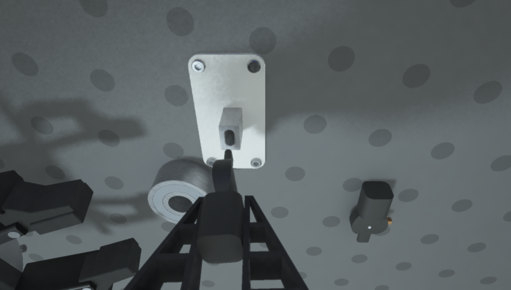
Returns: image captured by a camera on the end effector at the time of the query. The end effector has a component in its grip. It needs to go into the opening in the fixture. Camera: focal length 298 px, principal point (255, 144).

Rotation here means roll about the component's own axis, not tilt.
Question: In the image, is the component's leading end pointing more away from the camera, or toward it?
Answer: Away
